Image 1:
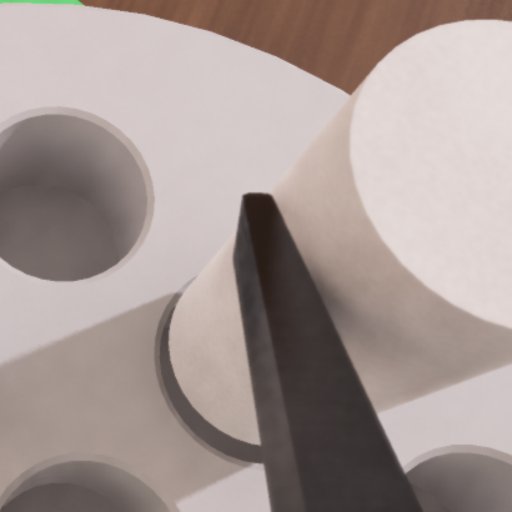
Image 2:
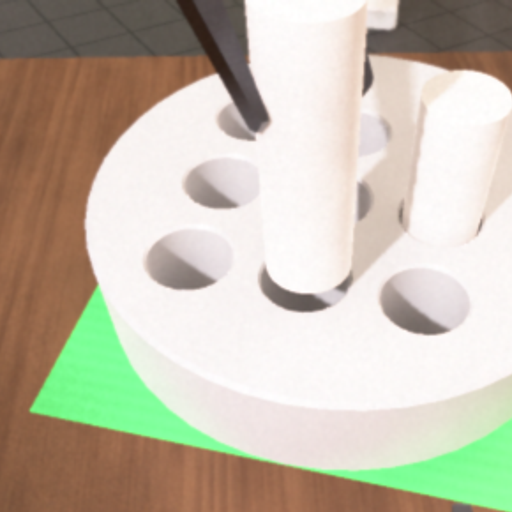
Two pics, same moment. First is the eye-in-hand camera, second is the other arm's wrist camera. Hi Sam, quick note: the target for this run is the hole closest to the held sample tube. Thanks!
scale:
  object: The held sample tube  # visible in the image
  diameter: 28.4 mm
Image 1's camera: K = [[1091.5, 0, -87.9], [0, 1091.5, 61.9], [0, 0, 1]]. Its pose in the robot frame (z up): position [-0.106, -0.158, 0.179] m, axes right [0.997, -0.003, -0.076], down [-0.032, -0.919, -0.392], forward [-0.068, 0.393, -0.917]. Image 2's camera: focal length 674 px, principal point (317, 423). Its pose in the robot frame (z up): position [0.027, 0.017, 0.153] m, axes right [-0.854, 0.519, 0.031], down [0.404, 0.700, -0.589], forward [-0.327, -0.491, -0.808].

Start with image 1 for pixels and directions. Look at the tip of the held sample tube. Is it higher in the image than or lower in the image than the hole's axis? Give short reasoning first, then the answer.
Tip at (259, 351), hole at (256, 362)
Gap along the axis ≈ 5.9 mm
Pushed straight in, it lands at (250, 358)
Its miss has a component of 4.2 px up in the image
Scale that way ≈ 6.41 px/mm
Offset = 4.2 / 6.41 = 0.7 mm
Answer: higher
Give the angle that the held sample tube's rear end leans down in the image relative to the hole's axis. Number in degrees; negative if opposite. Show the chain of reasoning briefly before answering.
Tip at (259, 351)
50 mm back along its center line: (374, 269)
If it were straight, that would be at (372, 262)
The difference has a component of 7.4 px down in the image
At about 8.73 px/mm, that's 7.4 / 8.73 = 0.8 mm
Its rear end leans asin(0.8 / 50) = 1° that way, so its tip points up in the image
Answer: 1
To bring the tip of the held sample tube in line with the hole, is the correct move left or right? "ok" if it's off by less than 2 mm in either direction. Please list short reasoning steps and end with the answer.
Tip at (259, 351), hole at (256, 362)
Gap along the axis ≈ 5.9 mm
Pushed straight in, it lands at (250, 358)
Its miss has a component of 6.3 px left
Scale that way ≈ 6.28 px/mm
Offset = 6.3 / 6.28 = 1.0 mm
Answer: ok
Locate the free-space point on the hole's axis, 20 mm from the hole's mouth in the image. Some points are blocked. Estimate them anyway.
(292, 335)
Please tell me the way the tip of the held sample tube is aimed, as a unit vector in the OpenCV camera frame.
[0.03, 0.42, 0.90]
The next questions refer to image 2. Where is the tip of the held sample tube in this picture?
(308, 264)
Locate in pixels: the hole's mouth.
(305, 276)
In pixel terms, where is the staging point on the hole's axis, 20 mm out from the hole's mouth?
(305, 231)
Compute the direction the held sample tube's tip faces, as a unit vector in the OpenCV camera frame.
[-0.01, 0.54, 0.84]
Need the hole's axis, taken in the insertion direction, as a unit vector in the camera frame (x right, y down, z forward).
[-0.01, 0.53, 0.85]
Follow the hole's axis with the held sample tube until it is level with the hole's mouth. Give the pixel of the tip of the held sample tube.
(308, 276)
